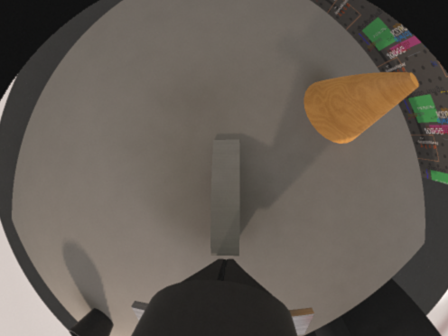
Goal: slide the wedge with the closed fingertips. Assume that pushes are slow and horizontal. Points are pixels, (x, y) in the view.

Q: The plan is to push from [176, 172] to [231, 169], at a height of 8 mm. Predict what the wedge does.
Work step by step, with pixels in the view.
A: In the view, it goes mostly right.
The center of mass is at [226, 207].
The push's line passes above the center of mass.
Pushing right, above the center of mass, turns it clockwise.
Answer: It slides, and turns clockwise by about 30° (seen from above).
